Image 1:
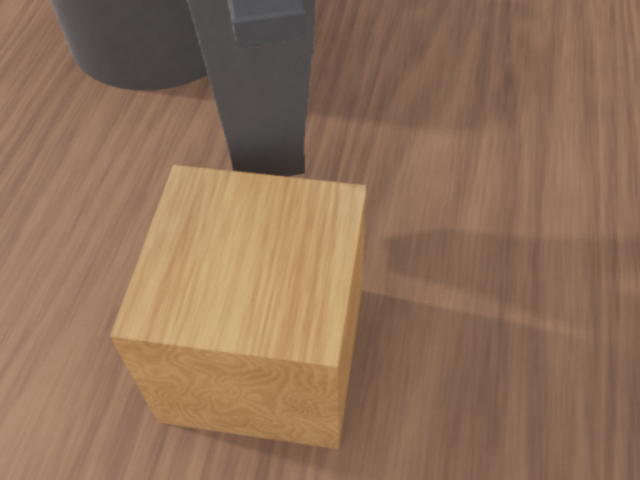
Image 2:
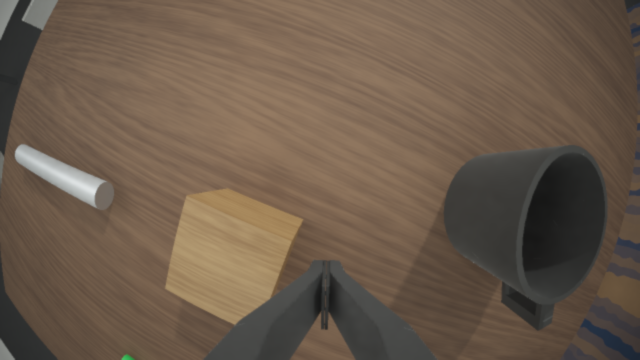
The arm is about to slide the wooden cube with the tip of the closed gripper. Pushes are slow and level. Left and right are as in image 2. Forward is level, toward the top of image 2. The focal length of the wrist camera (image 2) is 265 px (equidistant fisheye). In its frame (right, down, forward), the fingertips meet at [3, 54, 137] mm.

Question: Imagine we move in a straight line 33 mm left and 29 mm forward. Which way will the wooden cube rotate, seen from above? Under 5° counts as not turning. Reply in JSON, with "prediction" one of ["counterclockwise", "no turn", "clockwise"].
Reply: {"prediction": "counterclockwise"}

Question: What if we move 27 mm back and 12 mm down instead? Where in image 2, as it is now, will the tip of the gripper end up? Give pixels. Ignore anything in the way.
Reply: [325, 310]

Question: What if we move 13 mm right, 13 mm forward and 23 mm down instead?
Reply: [347, 245]

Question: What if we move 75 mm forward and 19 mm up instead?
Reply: [325, 133]

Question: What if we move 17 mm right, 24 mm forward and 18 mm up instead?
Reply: [362, 246]

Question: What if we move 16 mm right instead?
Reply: [355, 279]

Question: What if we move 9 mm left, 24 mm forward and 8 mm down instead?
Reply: [310, 233]
